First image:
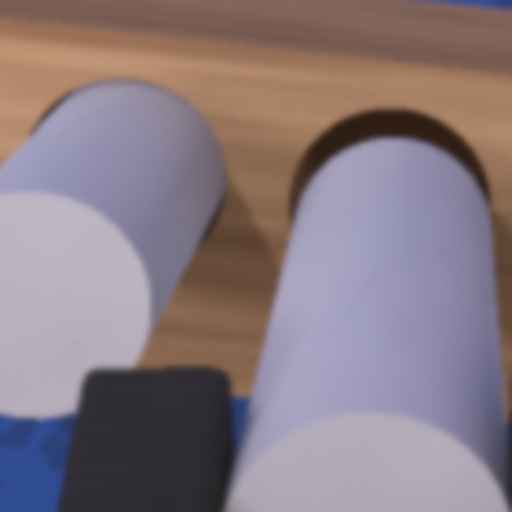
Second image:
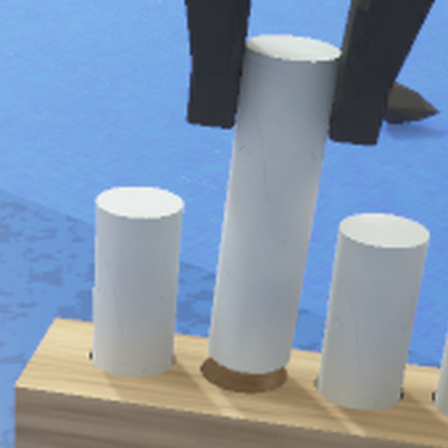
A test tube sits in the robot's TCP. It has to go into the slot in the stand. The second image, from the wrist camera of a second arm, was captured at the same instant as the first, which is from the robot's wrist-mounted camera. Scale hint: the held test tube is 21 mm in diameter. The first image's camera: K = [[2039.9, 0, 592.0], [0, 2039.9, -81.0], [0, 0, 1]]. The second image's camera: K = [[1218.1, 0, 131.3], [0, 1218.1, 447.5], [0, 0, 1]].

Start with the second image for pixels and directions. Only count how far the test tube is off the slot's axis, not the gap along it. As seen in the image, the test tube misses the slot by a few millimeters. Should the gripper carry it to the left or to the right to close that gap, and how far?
To the left, 0.7 mm
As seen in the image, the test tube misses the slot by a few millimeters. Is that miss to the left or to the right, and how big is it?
To the right, 0.7 mm
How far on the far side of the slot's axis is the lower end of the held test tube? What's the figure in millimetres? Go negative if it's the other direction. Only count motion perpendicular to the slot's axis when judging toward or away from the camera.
-1.2
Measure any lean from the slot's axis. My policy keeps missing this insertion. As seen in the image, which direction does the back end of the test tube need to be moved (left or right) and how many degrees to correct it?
Left, 2 degrees
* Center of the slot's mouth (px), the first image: [390, 206]
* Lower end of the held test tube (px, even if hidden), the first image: [393, 230]
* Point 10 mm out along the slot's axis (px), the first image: [384, 233]
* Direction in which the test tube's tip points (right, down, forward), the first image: [-0.07, -0.15, 0.99]
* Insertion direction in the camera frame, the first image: [-0.03, -0.14, 0.99]
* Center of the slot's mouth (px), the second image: [244, 371]
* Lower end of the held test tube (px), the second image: [248, 355]
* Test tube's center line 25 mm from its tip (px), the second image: [261, 265]
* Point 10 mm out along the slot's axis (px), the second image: [247, 337]
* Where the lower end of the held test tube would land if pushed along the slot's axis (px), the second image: [246, 374]
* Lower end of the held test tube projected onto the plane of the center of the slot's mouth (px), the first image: [396, 216]
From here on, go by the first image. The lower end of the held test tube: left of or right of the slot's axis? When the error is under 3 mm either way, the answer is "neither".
neither
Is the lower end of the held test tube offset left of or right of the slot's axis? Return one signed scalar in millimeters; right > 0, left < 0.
+0.9
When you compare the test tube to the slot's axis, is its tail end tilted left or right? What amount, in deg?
2° right
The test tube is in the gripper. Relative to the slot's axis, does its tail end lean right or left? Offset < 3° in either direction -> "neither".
neither
